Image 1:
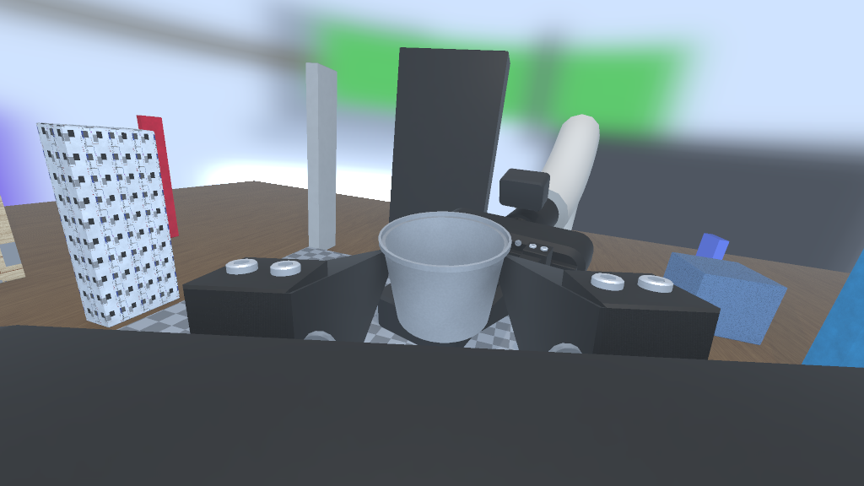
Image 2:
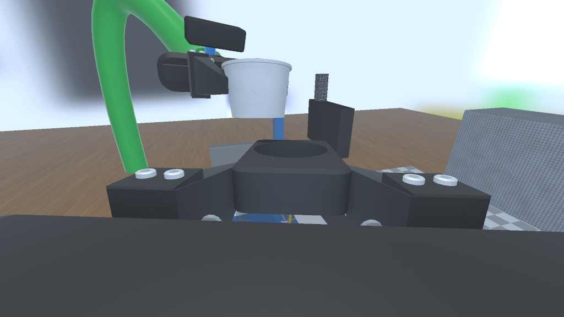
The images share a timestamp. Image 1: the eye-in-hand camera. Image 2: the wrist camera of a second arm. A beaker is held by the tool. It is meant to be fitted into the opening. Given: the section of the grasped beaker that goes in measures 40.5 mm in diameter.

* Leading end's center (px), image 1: [442, 310]
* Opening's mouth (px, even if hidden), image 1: [441, 284]
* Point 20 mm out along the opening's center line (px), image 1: [442, 254]
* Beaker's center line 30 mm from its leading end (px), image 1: [444, 250]
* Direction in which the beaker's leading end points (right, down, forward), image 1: [0.00, 0.90, 0.44]
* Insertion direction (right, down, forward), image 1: [-0.02, 0.92, 0.40]
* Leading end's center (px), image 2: [258, 117]
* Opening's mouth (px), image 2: [290, 148]
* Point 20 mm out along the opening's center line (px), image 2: [291, 115]
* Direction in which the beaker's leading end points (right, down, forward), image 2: [0.00, 0.98, 0.22]
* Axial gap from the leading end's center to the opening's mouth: 15.8 mm
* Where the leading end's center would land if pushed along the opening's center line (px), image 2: [258, 137]
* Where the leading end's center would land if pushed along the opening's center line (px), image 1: [441, 338]
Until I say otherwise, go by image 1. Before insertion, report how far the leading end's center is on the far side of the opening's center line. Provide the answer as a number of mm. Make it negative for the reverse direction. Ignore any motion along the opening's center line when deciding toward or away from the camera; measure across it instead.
-48.1
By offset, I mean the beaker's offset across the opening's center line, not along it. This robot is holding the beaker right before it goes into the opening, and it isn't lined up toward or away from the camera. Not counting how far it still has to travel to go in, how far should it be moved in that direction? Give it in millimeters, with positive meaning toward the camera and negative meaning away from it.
-48.1 mm
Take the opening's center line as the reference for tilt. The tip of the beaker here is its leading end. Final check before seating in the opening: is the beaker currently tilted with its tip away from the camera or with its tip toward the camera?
It is tilted with its tip 2° away from the camera.
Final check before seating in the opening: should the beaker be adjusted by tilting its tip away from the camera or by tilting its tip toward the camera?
It should be adjusted by tilting its tip 2° toward the camera.
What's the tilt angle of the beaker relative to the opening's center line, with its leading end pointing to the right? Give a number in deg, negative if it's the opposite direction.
1
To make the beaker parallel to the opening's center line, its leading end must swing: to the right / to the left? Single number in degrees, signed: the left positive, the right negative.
1
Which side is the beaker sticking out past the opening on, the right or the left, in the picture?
right
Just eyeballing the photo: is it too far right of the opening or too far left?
It's too far right.
